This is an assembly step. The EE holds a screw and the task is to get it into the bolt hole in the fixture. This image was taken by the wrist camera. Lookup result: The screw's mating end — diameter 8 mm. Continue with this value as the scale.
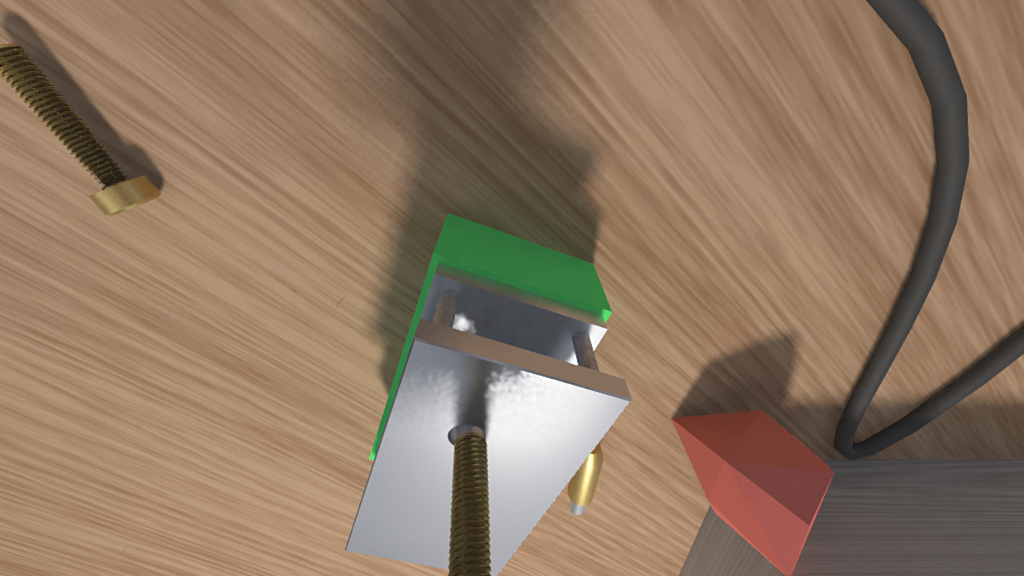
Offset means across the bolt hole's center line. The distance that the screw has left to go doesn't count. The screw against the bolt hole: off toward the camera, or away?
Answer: away
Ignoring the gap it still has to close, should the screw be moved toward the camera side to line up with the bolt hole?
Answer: Yes
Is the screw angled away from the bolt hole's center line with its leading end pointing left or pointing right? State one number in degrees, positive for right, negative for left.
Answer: -5
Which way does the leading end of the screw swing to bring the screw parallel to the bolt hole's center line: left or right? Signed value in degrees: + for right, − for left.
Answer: +5
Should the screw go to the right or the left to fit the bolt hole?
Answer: It should go to the left.
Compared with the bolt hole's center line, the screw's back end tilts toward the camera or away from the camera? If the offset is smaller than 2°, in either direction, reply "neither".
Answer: neither
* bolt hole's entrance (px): (466, 437)
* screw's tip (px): (470, 442)
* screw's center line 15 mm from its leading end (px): (470, 505)
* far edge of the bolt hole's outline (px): (465, 449)
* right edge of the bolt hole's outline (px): (485, 438)
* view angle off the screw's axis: 54°
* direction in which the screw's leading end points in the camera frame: [-0.07, -0.54, 0.84]
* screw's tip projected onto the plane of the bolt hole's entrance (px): (470, 440)
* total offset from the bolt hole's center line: 1.5 mm
